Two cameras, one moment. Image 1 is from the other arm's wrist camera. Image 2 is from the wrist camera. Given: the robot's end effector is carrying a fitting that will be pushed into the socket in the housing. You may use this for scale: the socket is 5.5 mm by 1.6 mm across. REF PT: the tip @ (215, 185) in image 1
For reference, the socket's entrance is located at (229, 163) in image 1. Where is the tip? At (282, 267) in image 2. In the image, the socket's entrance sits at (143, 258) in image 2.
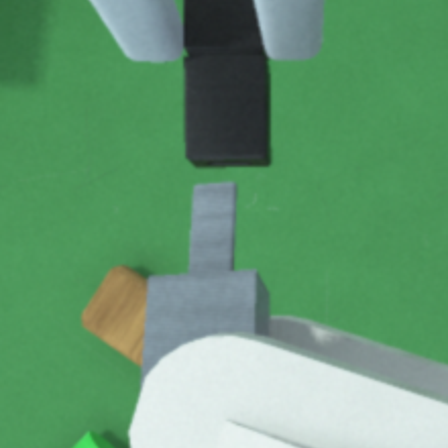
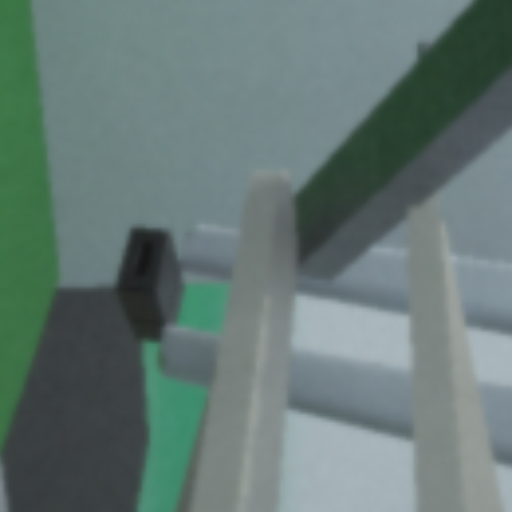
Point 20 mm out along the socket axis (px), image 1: (231, 321)
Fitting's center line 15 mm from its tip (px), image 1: (209, 313)
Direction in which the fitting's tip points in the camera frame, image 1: [-0.02, -0.94, 0.35]
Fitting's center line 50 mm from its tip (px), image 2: (436, 117)
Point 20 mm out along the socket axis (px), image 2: (124, 199)
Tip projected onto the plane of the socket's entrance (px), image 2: (283, 283)
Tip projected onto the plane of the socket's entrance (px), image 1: (214, 126)

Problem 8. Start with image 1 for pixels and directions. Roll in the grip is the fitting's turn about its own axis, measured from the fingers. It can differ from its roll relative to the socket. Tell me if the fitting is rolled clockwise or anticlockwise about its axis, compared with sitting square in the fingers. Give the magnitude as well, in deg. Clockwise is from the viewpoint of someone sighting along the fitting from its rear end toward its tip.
Clockwise, 1°

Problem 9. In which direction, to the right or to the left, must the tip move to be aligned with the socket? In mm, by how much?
Right, 1.6 mm

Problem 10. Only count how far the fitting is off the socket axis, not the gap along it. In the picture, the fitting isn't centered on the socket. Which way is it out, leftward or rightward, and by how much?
Leftward, 1.6 mm

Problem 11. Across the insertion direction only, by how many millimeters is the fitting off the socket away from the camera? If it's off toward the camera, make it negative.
-21.4 mm

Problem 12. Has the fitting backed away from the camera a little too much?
No

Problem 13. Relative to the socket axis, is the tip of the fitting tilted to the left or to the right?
Right

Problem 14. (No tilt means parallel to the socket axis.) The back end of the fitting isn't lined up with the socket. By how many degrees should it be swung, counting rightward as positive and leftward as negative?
+3°

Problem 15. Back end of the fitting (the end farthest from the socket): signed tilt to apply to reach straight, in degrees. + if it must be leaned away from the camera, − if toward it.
20°

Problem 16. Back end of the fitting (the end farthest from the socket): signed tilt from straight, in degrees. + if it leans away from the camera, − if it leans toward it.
-20°
